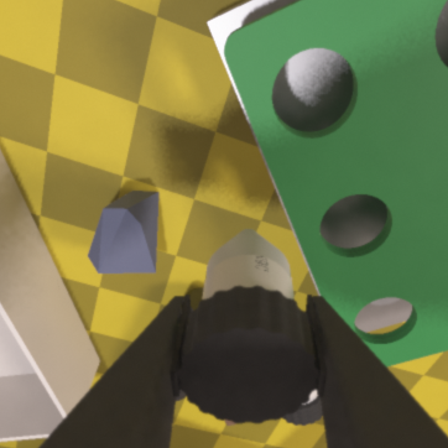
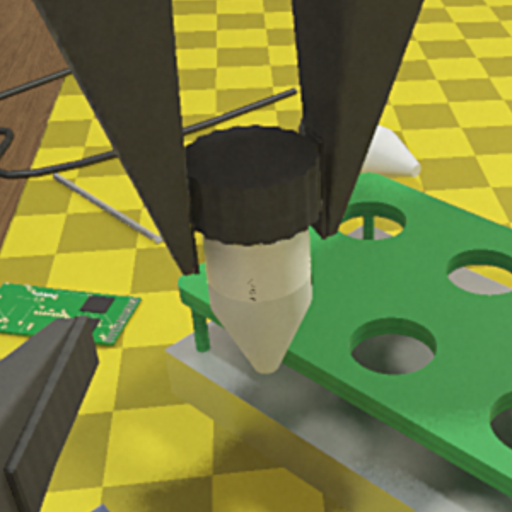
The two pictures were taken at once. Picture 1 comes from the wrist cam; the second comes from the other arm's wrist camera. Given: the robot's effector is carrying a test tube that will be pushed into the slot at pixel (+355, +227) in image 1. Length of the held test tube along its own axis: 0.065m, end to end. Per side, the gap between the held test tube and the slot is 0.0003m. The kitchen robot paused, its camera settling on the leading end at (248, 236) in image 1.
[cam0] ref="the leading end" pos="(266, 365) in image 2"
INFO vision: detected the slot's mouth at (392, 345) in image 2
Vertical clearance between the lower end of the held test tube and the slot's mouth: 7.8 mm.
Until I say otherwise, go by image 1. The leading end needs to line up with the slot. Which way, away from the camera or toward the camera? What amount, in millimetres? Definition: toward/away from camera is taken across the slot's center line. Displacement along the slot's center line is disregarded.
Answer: away, 10.2 mm
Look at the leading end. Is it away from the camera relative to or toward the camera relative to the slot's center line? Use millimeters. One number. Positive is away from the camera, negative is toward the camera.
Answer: -10.2
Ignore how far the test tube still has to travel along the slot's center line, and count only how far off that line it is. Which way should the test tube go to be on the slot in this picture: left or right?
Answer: right
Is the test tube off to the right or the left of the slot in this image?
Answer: The left
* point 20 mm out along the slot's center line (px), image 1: (368, 256)
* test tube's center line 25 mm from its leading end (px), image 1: (248, 277)
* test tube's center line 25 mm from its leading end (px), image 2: (260, 293)
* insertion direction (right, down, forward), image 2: [-0.03, 0.82, 0.57]
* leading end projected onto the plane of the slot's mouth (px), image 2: (268, 386)
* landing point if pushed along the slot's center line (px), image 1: (248, 226)
